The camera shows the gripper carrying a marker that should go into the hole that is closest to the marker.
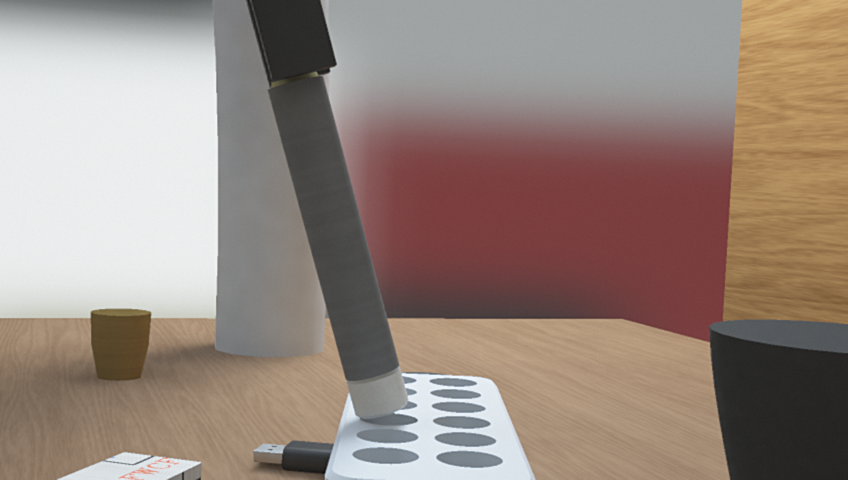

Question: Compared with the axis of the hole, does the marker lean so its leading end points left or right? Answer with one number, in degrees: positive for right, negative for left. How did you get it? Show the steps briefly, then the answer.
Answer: Leading end at (382, 410)
50 mm back along its center line: (336, 237)
If it were straight, that would be at (390, 231)
The difference has a component of 53.6 px left
At about 3.63 px/mm, that's 53.6 / 3.63 = 14.8 mm
Its top leans asin(14.8 / 50) = 17° that way, so its leading end points right
So: 17
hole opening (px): (389, 419)
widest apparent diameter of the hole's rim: 58 px
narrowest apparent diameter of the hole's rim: 13 px
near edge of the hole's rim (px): (388, 425)
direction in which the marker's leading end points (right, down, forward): [0.25, 0.96, 0.10]
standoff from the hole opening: 3.0 mm
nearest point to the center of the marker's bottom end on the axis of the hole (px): (389, 408)
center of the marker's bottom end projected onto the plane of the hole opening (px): (382, 421)
